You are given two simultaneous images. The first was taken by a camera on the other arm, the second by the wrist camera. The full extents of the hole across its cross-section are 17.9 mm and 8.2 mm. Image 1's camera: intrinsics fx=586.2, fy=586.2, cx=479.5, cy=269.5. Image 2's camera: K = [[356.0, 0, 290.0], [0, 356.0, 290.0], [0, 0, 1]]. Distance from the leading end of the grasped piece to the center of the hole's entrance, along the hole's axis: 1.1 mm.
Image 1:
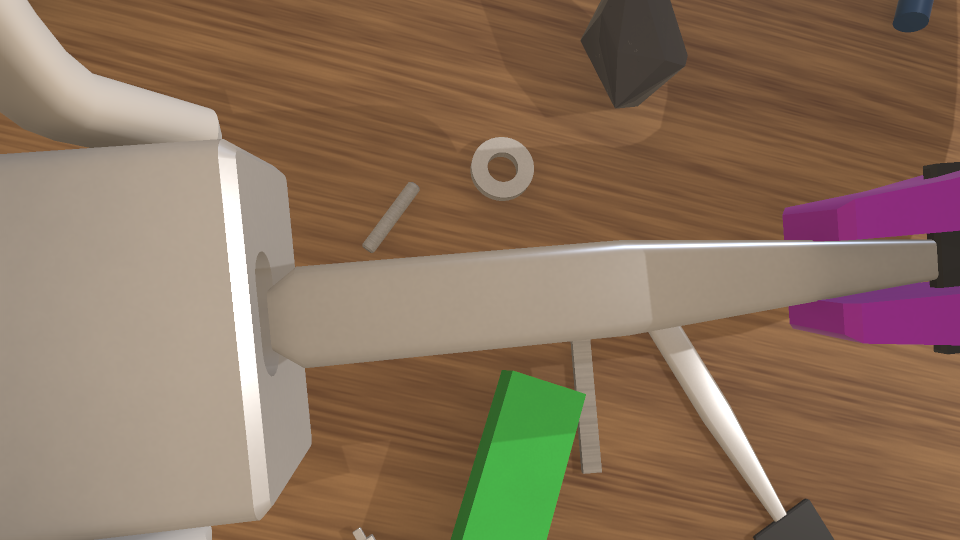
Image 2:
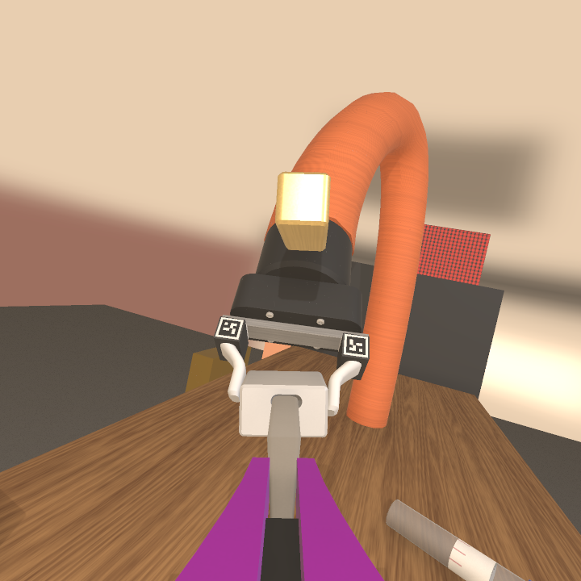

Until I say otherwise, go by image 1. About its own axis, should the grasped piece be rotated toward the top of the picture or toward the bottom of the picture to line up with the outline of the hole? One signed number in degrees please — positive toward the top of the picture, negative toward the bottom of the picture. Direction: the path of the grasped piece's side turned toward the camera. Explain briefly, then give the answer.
Across its leading end, its midline runs from (268, 289) to (274, 350)
Matched to the hole, that would run from (268, 289) to (274, 350)
So it's rolled about 0°
Final answer: 0
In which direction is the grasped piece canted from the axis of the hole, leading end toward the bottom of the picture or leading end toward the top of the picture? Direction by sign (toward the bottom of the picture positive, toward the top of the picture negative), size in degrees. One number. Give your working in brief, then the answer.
Leading end at (271, 320)
50 mm back along its center line: (617, 288)
If it were straight, that would be at (621, 287)
The difference has a component of 0.4 px toward the bottom of the picture
At about 6.81 px/mm, that's 0.4 / 6.81 = 0.1 mm
Its rear end leans asin(0.1 / 50) = 0° that way
Final answer: 0
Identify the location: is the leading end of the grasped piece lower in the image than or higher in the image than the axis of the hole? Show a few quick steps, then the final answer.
Leading end at (271, 320), hole at (267, 313)
Gap along the axis ≈ 1.1 mm
Pushed straight in, it lands at (263, 320)
Its miss has a component of 6.8 px toward the bottom of the picture
Scale that way ≈ 7.1 px/mm
Offset = 6.8 / 7.1 = 1.0 mm
Final answer: lower
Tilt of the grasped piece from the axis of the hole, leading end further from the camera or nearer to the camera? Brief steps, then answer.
Leading end at (271, 320)
50 mm back along its center line: (617, 288)
If it were straight, that would be at (621, 287)
The difference has a component of 3.8 px further from the camera
At about 2.1 px/mm, that's 3.8 / 2.1 = 1.8 mm
Its rear end leans asin(1.8 / 50) = 2° that way, so its leading end points nearer to the camera
Final answer: nearer
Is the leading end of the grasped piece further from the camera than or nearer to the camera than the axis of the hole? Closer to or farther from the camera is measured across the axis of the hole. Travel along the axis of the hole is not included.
nearer
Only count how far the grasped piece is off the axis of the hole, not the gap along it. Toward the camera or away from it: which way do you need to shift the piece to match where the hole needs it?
Away
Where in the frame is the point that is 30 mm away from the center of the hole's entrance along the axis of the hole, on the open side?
(476, 294)
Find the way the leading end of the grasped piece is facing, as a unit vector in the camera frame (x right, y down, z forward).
[-0.99, 0.08, -0.11]
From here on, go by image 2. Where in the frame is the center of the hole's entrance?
(286, 401)
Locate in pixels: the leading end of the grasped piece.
(285, 398)
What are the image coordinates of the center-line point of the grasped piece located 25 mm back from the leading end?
(284, 415)
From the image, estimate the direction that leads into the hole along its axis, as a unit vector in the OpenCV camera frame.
[-0.01, 0.00, 1.00]
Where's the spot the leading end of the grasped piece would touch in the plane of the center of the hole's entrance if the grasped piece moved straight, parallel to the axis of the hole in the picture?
(285, 397)
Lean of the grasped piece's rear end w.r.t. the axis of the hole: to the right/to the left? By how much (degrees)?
0 deg
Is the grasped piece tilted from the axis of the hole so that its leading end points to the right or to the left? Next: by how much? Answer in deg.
0 deg
